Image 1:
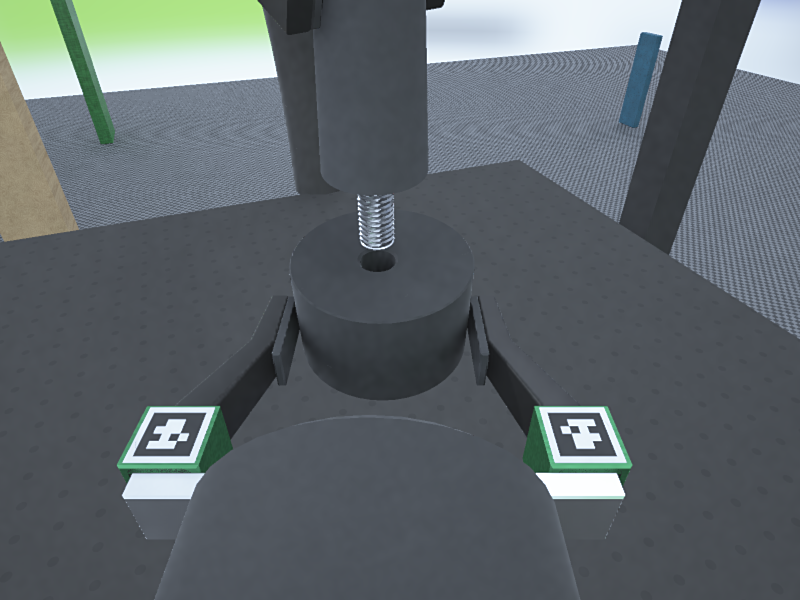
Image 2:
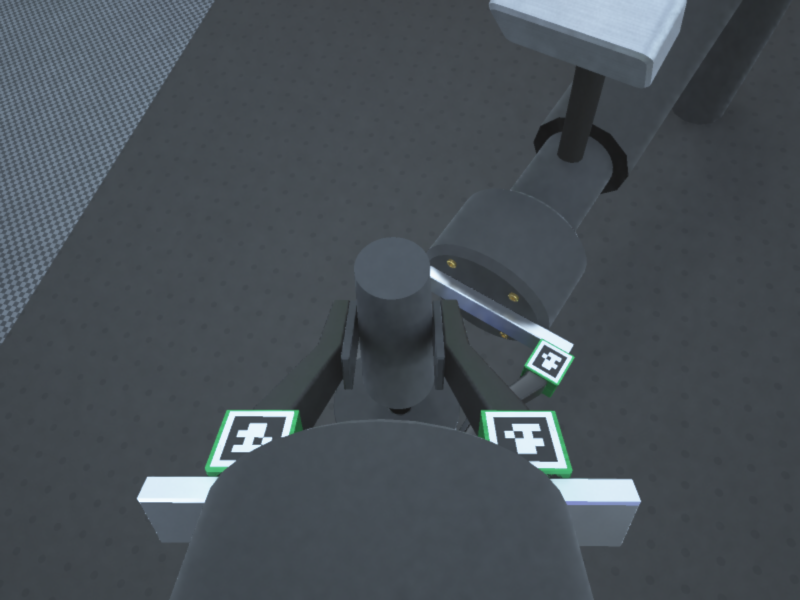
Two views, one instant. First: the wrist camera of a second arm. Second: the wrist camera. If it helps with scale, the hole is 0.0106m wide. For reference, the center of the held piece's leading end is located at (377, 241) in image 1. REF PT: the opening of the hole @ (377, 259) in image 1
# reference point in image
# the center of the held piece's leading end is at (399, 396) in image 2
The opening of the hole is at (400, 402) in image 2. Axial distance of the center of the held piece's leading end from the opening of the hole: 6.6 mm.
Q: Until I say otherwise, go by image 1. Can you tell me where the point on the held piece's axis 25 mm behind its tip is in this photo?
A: (374, 160)

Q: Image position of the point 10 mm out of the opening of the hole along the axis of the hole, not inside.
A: (376, 231)

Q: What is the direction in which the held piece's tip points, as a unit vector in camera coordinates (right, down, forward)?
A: [0.00, 0.74, 0.67]

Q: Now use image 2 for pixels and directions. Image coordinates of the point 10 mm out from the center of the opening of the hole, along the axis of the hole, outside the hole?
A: (399, 393)

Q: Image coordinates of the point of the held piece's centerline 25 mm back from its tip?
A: (398, 372)

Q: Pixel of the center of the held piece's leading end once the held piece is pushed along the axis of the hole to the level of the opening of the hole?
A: (400, 402)

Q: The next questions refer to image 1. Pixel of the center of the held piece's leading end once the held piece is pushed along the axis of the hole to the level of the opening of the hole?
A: (378, 259)

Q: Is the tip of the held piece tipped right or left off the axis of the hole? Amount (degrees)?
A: 0°
